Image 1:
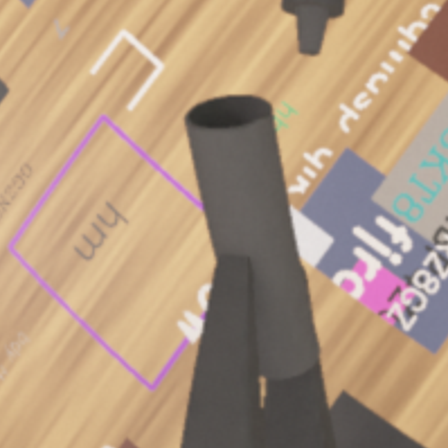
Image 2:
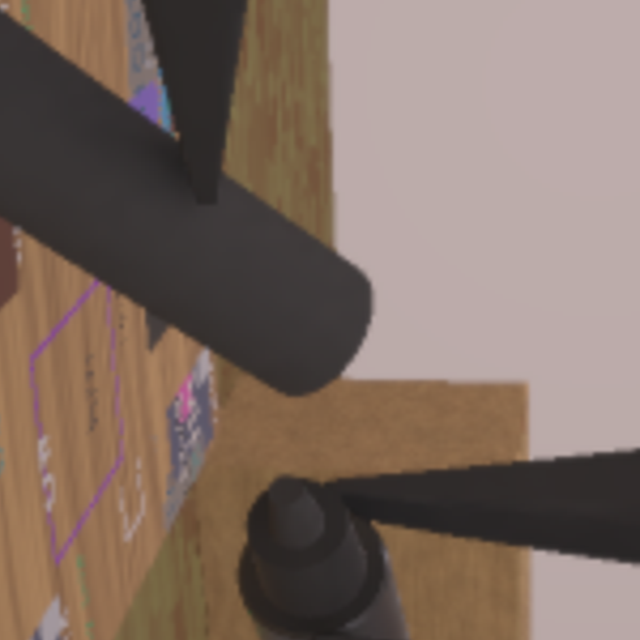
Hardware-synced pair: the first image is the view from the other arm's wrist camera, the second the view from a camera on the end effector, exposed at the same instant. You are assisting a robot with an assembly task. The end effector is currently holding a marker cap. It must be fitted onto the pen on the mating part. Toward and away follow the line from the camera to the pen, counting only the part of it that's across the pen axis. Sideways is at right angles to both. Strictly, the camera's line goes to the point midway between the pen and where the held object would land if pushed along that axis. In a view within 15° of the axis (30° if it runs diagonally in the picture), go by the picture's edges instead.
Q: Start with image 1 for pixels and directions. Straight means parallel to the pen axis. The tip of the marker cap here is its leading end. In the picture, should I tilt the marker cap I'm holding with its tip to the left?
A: No
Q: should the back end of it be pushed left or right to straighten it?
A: left
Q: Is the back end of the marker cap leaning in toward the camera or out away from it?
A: away
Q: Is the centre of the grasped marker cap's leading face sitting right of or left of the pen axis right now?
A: left
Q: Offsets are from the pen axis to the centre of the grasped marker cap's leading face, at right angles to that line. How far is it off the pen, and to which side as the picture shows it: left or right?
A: 13.2 mm to the left
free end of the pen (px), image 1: [309, 53]
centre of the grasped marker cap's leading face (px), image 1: [227, 111]
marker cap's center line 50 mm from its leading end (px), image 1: [279, 347]
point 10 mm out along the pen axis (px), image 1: [306, 110]
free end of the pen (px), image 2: [285, 490]
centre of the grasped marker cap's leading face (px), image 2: [319, 331]
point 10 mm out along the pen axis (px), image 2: [269, 442]
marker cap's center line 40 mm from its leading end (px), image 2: [20, 129]
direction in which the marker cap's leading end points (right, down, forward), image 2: [0.58, 0.53, 0.62]
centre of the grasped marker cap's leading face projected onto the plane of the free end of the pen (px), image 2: [334, 389]
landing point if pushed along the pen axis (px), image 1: [233, 45]
